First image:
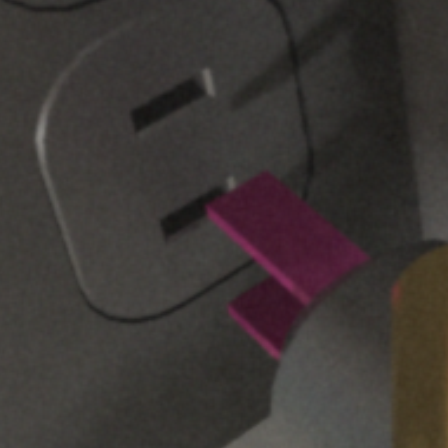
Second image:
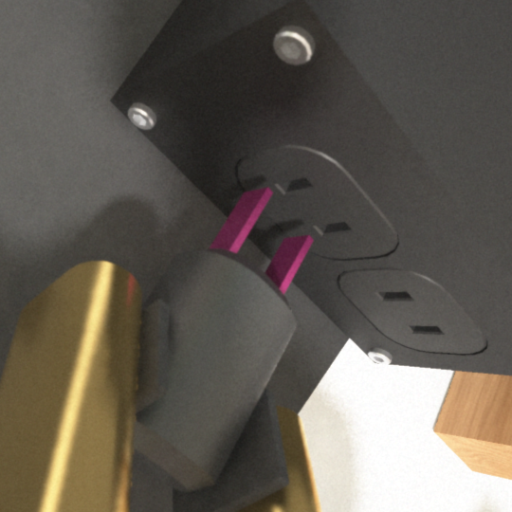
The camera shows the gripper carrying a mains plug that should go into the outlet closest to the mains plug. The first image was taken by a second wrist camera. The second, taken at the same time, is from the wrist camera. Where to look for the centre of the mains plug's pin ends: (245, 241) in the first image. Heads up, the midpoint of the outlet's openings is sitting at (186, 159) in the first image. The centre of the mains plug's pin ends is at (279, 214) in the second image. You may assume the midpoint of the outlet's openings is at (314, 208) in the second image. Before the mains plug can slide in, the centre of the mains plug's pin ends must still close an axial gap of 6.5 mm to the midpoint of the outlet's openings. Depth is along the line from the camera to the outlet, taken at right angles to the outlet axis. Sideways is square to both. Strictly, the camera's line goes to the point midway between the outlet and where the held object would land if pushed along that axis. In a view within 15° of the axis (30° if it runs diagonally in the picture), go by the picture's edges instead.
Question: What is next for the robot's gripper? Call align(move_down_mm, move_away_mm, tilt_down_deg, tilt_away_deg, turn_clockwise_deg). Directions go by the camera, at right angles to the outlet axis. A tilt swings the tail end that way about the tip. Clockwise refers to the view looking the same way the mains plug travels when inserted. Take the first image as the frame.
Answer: align(-2.3, -5.6, -2, -2, 0)
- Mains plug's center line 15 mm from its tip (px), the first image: (350, 336)
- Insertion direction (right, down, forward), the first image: [-0.68, -0.49, 0.54]
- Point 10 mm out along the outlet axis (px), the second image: (293, 249)
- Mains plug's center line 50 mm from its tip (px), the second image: (138, 456)
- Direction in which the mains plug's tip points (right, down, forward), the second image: [0.50, -0.77, 0.39]
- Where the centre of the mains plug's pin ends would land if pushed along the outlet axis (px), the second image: (294, 188)
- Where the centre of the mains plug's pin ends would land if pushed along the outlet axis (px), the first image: (202, 206)
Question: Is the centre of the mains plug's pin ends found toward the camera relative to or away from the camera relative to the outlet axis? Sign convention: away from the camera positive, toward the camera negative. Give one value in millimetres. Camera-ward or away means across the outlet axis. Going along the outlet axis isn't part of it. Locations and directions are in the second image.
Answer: -3.2
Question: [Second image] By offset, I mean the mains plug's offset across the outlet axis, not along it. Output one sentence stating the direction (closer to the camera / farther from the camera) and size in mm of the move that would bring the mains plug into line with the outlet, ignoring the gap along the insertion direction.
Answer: Move it 3.2 mm farther from the camera.
